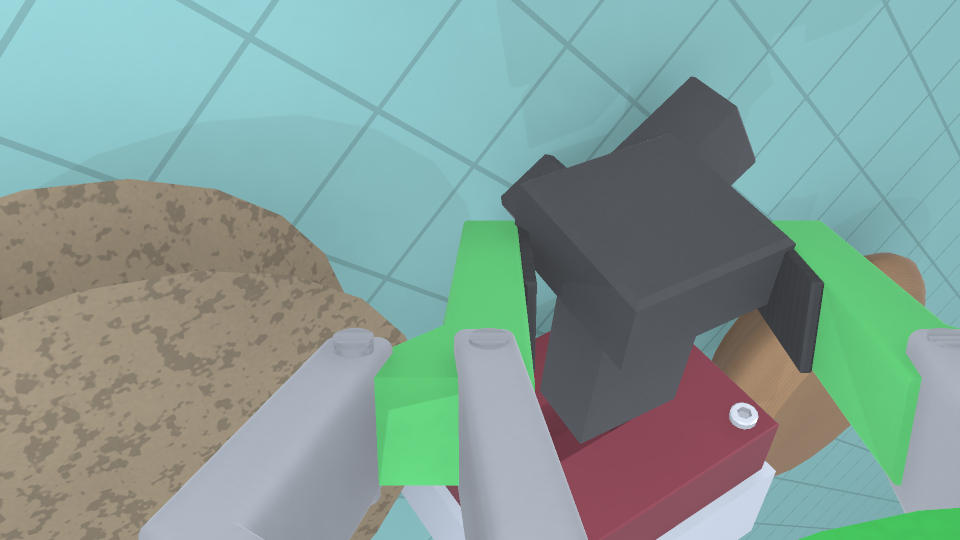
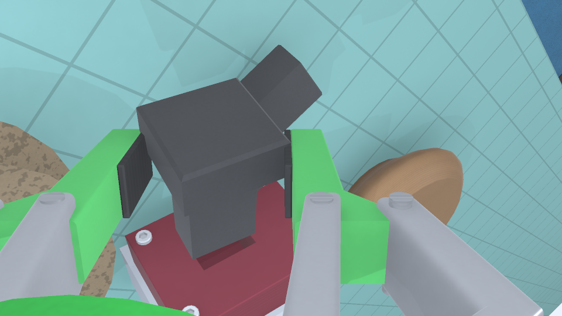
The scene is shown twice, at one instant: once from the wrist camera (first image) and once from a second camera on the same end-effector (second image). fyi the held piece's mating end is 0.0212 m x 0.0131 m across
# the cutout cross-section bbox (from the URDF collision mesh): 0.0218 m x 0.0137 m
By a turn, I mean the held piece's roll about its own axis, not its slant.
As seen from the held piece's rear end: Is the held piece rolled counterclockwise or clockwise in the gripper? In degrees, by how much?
30° counterclockwise
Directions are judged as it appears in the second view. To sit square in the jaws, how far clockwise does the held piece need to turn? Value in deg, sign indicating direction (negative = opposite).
+30
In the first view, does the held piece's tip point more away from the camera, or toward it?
Away
